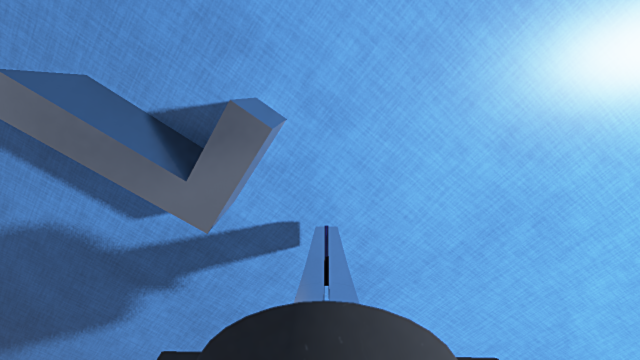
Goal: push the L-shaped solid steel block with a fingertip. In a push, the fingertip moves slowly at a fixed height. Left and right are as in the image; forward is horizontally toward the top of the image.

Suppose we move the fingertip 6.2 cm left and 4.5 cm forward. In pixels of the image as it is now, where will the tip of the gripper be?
[204, 162]

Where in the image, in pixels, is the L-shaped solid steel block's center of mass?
[173, 149]

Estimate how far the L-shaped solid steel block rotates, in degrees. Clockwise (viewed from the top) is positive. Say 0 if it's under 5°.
0
